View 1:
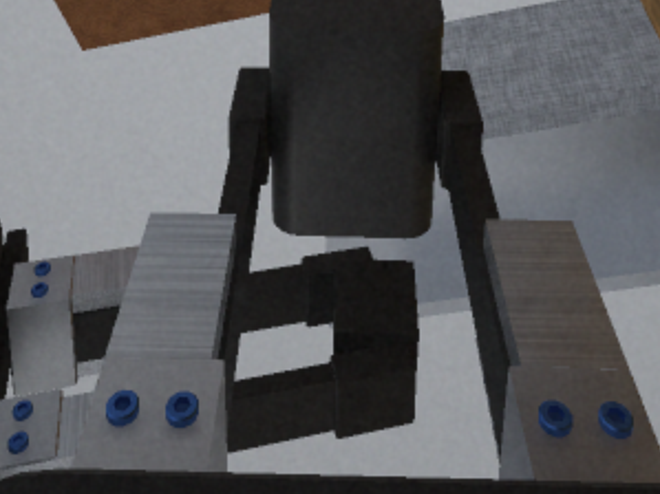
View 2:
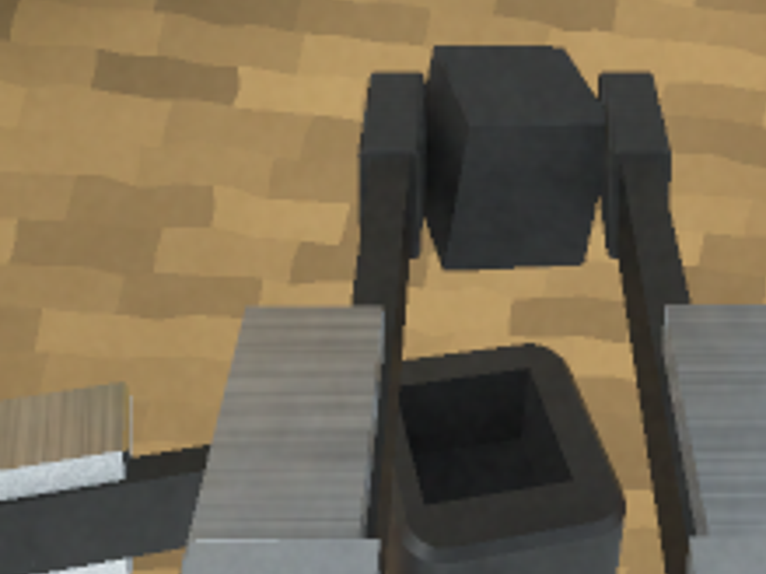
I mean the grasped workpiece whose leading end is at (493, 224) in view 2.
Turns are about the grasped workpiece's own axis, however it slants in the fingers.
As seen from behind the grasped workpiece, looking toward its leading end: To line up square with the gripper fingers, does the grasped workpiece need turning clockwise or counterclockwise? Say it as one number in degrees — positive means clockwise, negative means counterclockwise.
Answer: 16
